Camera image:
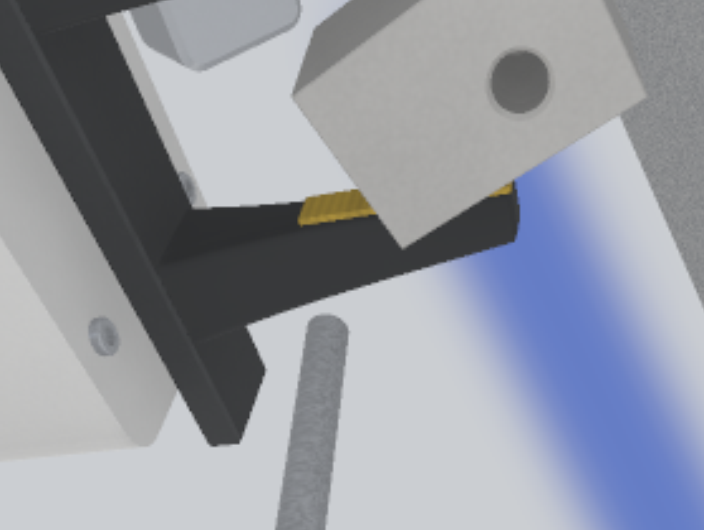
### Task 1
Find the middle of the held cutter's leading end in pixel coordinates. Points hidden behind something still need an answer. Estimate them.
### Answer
(328, 328)

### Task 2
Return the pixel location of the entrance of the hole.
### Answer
(520, 84)

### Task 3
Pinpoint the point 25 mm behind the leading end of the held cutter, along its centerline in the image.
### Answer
(305, 490)

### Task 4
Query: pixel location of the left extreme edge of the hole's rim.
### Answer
(491, 80)

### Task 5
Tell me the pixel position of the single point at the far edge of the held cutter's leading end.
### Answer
(328, 341)

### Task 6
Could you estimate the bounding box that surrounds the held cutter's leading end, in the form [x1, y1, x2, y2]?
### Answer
[311, 314, 345, 341]

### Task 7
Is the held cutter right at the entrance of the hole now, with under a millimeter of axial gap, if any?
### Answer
no

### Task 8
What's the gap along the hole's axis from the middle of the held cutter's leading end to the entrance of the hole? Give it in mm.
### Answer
10 mm

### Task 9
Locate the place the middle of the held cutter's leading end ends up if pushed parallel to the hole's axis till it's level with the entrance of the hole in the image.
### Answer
(337, 282)

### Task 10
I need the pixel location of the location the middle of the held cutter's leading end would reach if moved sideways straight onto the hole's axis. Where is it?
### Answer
(523, 124)

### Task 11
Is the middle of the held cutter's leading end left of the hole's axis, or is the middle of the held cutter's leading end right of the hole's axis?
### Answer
left

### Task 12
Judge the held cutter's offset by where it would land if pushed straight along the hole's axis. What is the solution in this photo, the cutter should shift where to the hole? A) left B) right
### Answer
B

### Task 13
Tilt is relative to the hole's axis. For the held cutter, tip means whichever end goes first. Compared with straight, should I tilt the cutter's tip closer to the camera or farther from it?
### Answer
Farther from the camera.

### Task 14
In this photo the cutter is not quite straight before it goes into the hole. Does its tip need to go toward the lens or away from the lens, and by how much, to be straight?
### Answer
Away from the lens, 8°

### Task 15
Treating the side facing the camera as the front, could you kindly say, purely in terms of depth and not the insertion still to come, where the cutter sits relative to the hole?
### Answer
Behind it

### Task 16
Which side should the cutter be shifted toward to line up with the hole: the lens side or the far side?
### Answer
the lens side
